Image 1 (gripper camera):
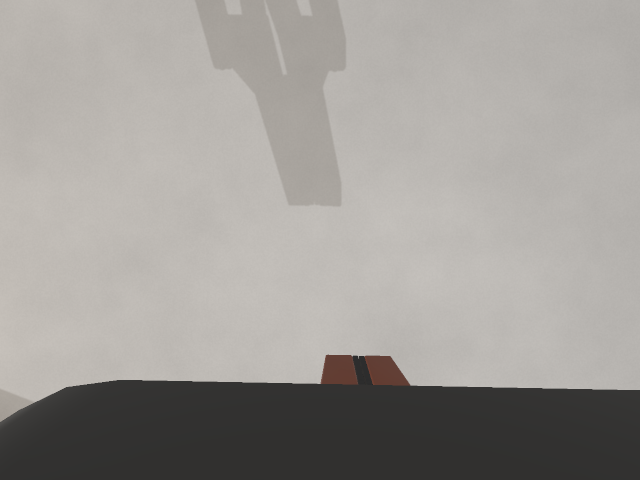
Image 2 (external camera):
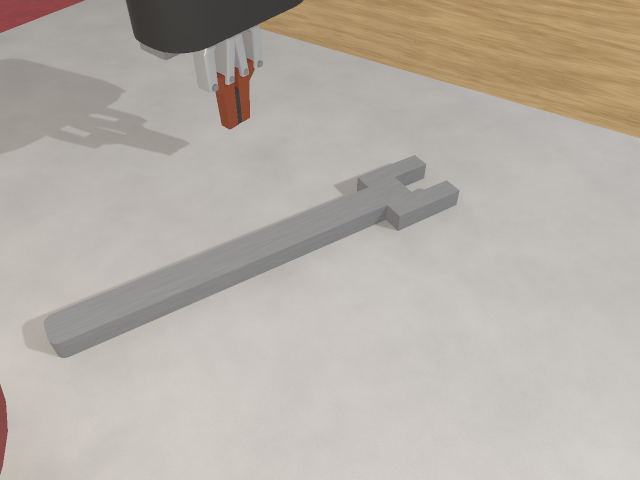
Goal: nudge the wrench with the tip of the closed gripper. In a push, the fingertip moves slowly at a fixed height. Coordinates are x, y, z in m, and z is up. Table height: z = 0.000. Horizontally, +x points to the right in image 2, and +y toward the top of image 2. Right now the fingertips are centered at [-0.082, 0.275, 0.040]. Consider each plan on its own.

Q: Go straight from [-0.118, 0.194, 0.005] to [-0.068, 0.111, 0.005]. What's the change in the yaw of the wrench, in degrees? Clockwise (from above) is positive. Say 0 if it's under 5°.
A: -25

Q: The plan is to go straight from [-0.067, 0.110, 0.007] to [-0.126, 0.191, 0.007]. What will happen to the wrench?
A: It slides, and turns clockwise by about 30° (seen from above).

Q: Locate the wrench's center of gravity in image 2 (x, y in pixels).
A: [287, 240]
